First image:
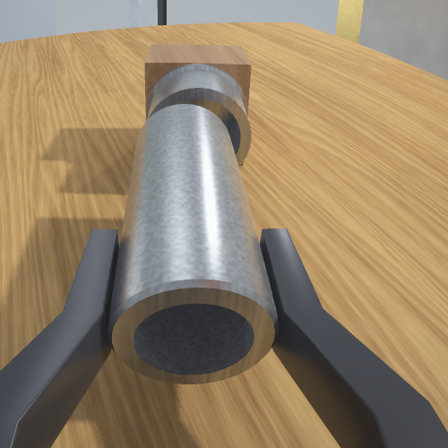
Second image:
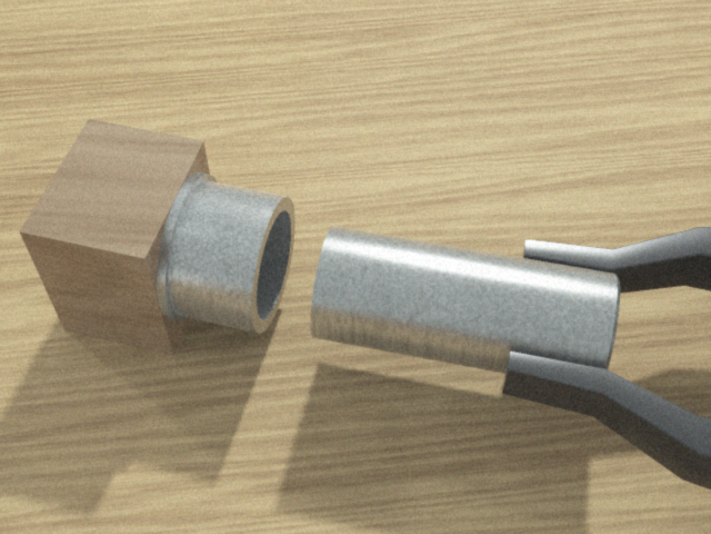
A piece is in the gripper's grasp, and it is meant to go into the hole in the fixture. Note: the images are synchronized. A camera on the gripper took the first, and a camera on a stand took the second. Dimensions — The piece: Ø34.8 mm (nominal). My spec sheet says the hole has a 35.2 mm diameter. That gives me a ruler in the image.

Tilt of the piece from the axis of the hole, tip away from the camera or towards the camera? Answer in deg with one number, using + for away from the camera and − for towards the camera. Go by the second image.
-1
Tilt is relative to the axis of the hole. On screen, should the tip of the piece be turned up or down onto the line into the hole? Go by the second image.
up
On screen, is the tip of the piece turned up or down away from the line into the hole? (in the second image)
down
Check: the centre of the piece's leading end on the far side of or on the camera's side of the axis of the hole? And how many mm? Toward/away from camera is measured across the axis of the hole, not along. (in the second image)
camera's side, 6.9 mm
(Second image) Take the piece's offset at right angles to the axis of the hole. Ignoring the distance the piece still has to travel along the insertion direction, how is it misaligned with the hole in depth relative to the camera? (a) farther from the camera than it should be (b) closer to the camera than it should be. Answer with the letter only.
b
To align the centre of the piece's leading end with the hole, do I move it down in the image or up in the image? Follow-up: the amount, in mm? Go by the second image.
up, 2.0 mm
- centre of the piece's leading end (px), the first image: (183, 148)
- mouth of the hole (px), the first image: (198, 138)
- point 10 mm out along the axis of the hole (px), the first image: (198, 149)
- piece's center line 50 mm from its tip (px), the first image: (188, 233)
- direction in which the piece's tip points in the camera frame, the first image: [0.00, -0.52, 0.85]
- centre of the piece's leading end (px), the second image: (324, 282)
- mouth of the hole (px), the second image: (274, 265)
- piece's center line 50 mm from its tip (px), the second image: (486, 310)
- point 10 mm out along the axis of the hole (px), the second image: (304, 271)
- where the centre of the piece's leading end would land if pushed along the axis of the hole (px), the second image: (268, 270)
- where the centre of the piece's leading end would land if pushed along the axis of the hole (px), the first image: (184, 128)
